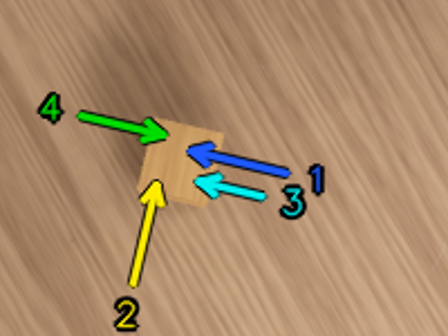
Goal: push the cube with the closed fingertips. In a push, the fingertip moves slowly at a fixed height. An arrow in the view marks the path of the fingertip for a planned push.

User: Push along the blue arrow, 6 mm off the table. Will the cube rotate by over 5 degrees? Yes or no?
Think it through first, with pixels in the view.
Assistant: The push goes from (286, 173) to (191, 150).
In the view, it goes mostly left.
The center of mass is at (179, 164).
The push's line passes above the center of mass.
Pushing left, above the center of mass, turns it counterclockwise.
Answer: Yes
